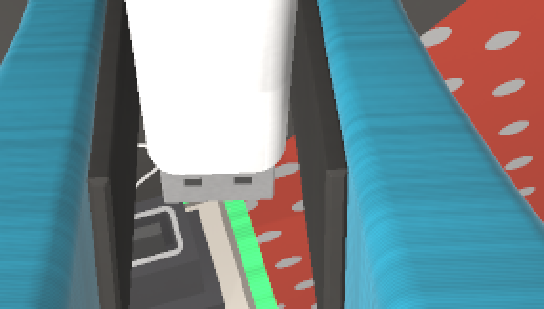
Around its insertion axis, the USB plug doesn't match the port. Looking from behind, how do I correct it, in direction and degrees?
Counter-clockwise by 13.8°
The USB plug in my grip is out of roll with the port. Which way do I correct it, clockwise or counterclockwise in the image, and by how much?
Counterclockwise, by 13.8°.
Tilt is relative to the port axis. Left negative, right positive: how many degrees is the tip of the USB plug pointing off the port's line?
-1.9°
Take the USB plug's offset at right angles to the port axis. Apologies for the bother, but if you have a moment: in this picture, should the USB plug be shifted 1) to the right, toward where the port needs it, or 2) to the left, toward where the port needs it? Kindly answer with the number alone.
2
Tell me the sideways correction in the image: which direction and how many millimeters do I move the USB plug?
Left, 12.1 mm
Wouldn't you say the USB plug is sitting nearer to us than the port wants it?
No
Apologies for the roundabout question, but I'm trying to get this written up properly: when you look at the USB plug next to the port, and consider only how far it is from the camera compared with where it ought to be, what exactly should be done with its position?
Move it closer to the camera
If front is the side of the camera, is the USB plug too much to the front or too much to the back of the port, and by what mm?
Too much to the back, 0.8 mm.
